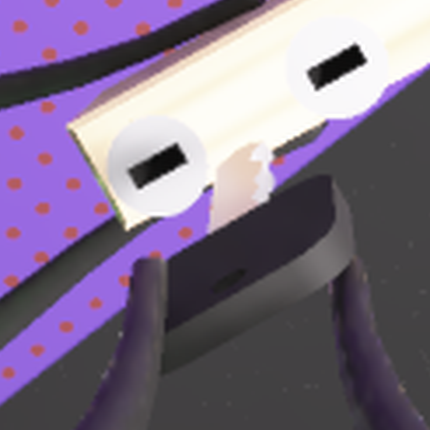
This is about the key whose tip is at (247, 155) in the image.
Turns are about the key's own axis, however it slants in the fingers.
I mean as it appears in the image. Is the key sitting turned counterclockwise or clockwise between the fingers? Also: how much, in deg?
Counterclockwise, 30°
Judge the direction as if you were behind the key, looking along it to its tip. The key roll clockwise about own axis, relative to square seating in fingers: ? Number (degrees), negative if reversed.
-30
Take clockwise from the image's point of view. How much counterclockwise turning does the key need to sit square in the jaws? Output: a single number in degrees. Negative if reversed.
-30
